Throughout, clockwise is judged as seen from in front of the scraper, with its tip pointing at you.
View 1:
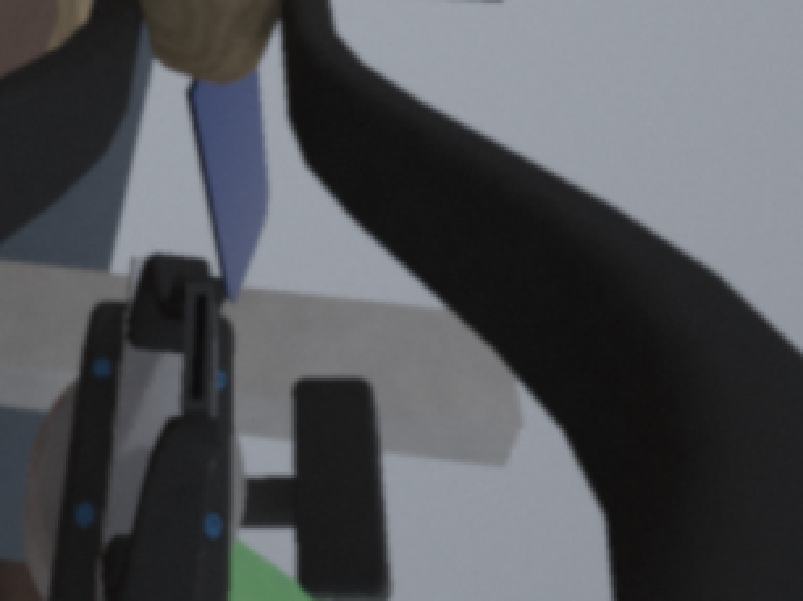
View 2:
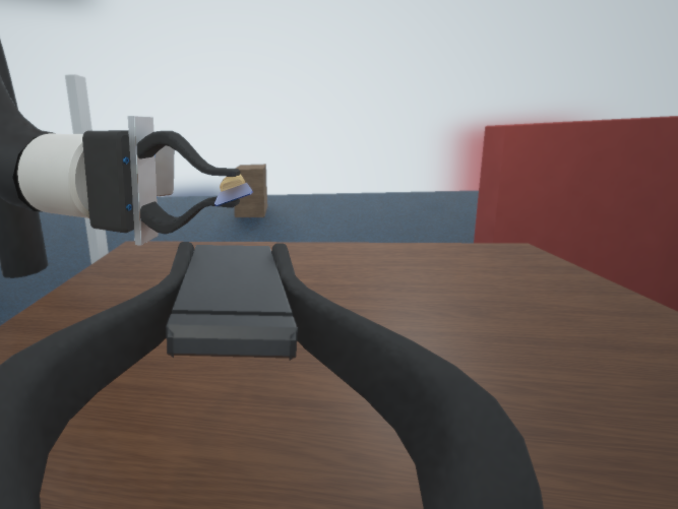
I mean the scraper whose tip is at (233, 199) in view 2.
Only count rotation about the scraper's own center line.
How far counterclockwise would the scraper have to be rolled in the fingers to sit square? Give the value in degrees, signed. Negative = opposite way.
-20

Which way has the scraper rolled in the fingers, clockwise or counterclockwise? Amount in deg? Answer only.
Counterclockwise, 20°

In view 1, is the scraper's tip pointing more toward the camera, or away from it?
Away

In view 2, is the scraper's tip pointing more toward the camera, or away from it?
Toward
